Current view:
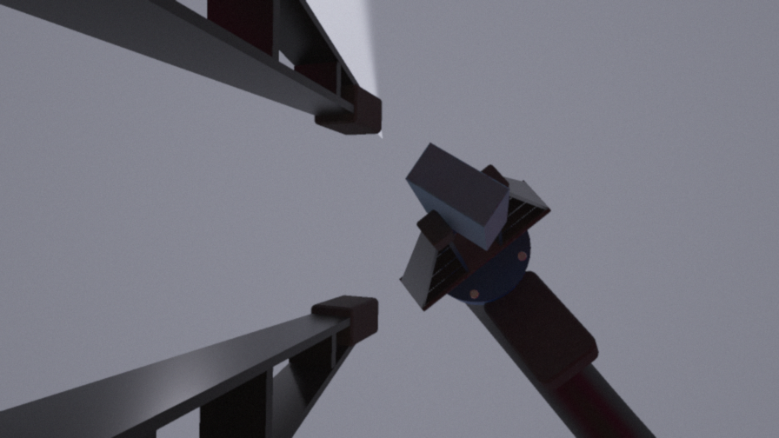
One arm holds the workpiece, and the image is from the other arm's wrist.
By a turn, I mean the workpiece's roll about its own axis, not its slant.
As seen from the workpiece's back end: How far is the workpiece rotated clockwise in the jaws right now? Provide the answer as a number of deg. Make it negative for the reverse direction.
18
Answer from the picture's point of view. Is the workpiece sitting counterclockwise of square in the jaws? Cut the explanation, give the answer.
Yes
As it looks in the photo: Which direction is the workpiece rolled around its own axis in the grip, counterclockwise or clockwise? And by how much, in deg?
18° counterclockwise
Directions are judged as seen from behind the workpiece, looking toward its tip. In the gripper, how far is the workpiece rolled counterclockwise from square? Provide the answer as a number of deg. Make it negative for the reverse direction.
-18
